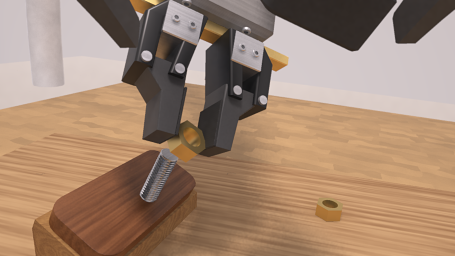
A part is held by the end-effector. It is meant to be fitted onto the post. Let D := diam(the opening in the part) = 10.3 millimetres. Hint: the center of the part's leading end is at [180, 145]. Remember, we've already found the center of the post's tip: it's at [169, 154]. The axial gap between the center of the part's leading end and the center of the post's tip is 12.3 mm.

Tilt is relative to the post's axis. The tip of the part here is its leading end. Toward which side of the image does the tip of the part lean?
Left
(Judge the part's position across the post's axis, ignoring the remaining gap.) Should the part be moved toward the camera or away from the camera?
away from the camera
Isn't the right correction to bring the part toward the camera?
No
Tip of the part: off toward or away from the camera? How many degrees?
Away, 9°
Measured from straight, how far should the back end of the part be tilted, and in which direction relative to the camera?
9°, away from the camera
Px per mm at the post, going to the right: 2.0
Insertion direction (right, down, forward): [-0.46, 0.78, 0.43]
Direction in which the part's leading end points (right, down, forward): [-0.70, 0.51, 0.51]
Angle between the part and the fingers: 65 degrees
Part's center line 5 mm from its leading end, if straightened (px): [184, 137]
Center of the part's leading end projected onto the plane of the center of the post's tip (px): [170, 164]
